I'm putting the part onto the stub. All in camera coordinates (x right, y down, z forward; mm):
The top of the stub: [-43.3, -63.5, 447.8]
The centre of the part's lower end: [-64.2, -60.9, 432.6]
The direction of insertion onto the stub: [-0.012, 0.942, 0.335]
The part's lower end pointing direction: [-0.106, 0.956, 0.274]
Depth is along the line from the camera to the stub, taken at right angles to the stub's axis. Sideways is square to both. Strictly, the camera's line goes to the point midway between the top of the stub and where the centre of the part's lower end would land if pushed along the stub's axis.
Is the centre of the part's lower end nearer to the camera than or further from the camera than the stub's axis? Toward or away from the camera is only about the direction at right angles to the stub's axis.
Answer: Nearer
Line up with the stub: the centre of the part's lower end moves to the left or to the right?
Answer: Right
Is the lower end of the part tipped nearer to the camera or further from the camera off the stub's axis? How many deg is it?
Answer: 3 degrees nearer
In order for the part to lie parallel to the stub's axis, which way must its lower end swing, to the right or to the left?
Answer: Right
